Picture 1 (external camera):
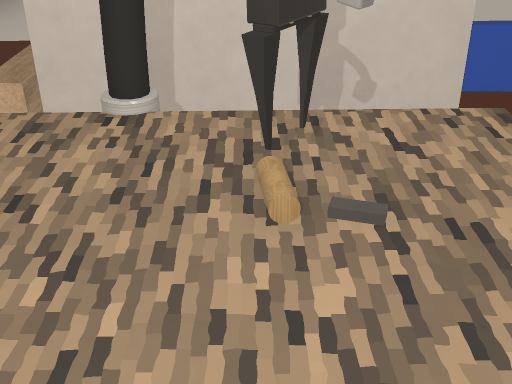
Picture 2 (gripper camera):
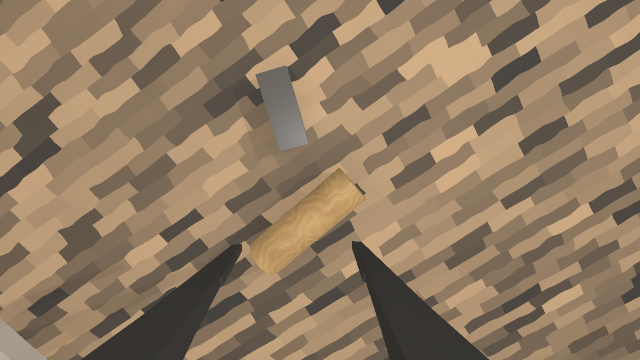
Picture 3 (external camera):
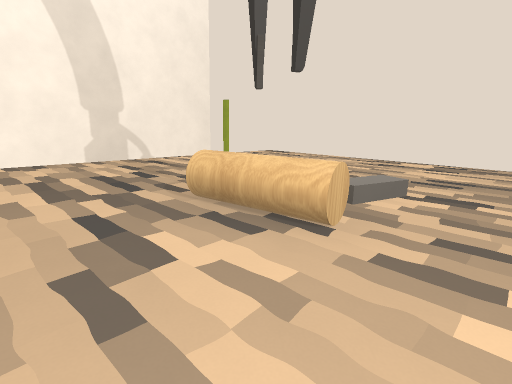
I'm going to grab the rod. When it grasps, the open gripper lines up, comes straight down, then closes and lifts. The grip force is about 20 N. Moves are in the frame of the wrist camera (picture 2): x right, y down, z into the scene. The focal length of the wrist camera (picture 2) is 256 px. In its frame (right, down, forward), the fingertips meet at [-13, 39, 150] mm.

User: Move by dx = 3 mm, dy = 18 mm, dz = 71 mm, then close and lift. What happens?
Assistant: A finger hits the rod on the way in.

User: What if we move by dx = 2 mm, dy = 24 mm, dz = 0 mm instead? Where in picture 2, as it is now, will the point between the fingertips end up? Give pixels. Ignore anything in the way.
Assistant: [300, 286]

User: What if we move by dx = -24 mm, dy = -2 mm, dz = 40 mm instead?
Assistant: [269, 228]
